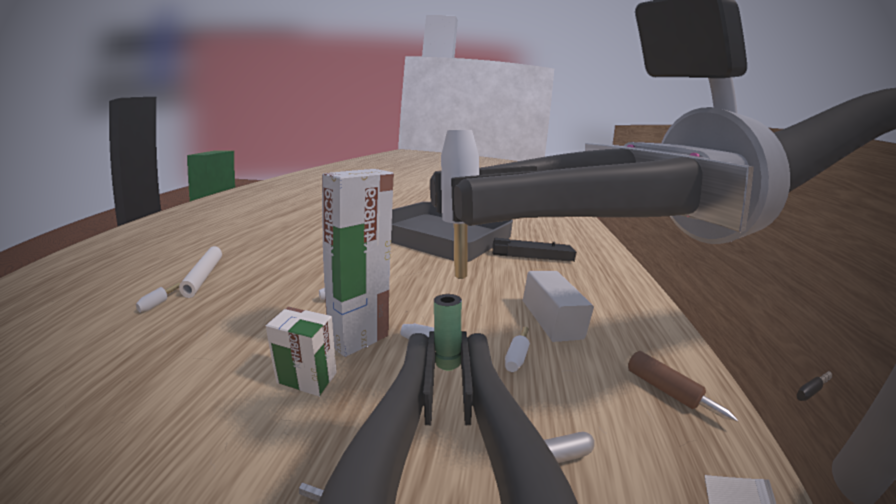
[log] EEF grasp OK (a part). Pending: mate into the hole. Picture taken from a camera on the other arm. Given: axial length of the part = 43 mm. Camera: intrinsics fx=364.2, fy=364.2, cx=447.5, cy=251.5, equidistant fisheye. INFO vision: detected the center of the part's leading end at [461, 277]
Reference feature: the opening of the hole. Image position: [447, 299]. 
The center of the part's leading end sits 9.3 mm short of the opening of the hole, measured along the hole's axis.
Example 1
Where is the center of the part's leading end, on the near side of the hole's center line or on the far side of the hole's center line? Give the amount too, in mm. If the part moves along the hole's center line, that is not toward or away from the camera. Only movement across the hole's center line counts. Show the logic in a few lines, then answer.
Tip at [461, 277], hole at [447, 299]
Gap along the axis ≈ 9.3 mm
Pushed straight in, it lands at [460, 304]
Its miss has a component of 5.1 px to the near side
Scale that way ≈ 1.41 px/mm
Offset = 5.1 / 1.41 = 3.6 mm
Final answer: 3.6 mm to the near side
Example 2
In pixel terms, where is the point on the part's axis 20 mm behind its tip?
[460, 212]
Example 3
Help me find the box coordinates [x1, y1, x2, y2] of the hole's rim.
[440, 296, 455, 303]
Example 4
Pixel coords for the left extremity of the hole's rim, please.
[440, 299]
